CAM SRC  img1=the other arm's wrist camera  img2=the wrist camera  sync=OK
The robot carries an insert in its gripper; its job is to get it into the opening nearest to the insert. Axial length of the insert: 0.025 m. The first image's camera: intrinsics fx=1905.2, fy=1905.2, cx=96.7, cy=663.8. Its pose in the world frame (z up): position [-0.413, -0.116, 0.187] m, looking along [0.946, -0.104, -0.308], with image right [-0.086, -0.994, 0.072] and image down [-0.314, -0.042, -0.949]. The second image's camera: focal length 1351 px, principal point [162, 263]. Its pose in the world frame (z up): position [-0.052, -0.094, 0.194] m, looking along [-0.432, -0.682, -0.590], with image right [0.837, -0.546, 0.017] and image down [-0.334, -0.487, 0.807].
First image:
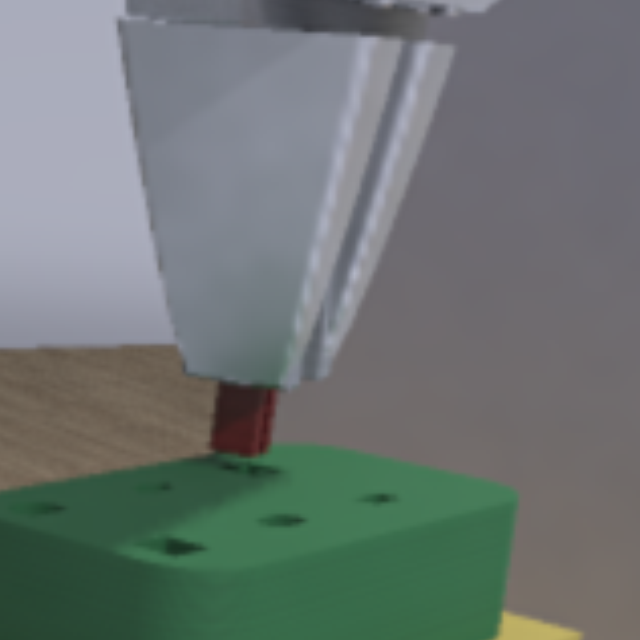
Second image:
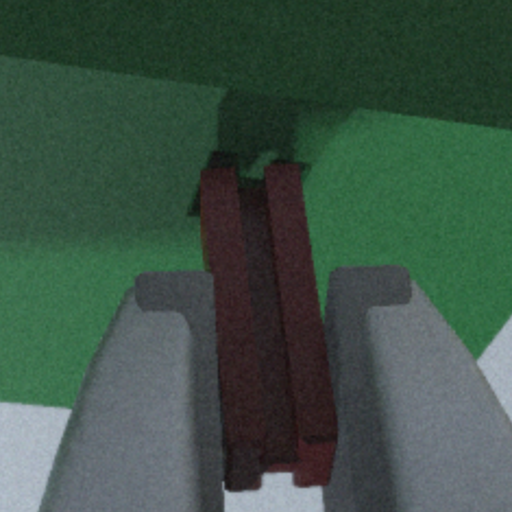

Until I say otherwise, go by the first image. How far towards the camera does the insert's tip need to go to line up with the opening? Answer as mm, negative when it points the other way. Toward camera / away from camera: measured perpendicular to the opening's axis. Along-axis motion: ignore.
0.7
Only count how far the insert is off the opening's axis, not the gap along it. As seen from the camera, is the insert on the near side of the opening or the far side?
far
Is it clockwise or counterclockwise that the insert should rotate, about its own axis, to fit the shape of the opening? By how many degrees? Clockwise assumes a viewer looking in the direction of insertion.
clockwise, 14°
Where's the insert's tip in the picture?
[238, 452]
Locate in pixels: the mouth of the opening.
[251, 468]
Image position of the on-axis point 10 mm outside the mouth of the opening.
[257, 411]
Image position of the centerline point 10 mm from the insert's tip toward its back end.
[247, 395]
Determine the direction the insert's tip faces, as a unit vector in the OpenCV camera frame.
[-0.12, 0.95, 0.28]
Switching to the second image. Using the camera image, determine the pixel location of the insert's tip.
[247, 192]
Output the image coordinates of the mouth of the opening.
[247, 190]
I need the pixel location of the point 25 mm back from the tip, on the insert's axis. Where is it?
[280, 463]
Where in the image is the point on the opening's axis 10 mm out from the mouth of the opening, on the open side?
[254, 285]
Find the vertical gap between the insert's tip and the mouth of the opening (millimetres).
2.4 mm
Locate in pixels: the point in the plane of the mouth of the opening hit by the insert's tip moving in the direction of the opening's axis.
[245, 171]
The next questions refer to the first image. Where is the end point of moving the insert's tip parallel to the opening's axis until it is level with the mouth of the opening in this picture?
[237, 466]
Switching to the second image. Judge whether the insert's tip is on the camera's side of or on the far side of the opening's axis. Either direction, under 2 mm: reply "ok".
camera's side
